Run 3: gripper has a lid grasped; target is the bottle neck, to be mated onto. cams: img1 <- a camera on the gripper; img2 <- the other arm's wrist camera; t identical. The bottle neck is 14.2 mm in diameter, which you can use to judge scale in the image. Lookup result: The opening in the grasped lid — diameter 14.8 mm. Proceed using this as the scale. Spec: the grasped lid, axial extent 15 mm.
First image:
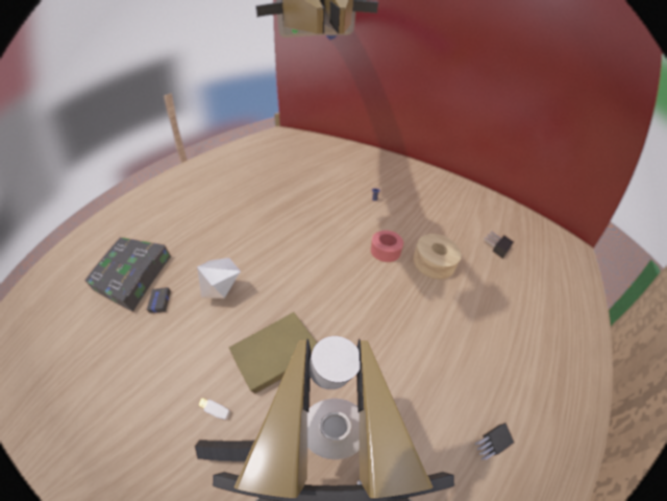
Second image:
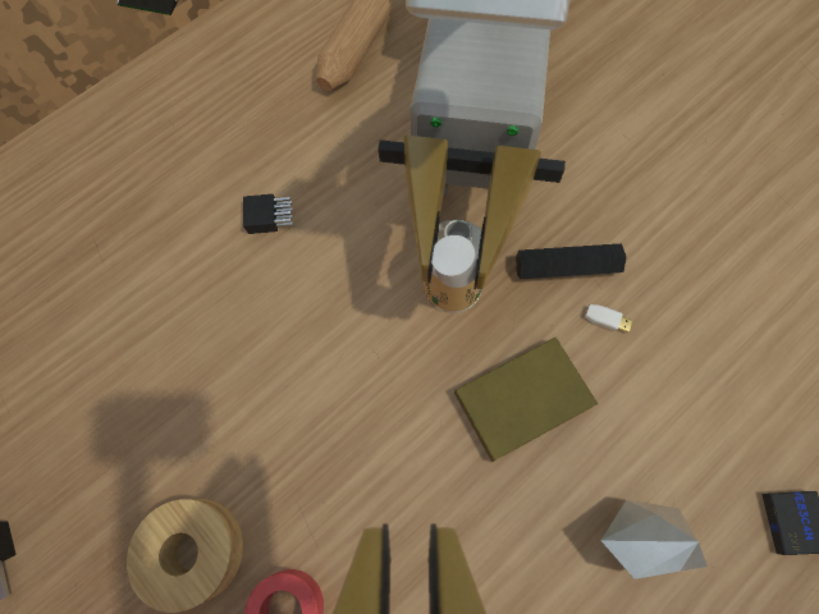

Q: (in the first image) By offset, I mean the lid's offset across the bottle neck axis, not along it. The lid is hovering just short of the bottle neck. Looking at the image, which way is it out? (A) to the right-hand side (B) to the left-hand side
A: B
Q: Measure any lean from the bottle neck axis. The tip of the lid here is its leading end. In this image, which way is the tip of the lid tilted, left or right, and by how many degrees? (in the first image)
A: Left, 11 degrees
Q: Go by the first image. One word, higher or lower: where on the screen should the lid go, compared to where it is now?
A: lower
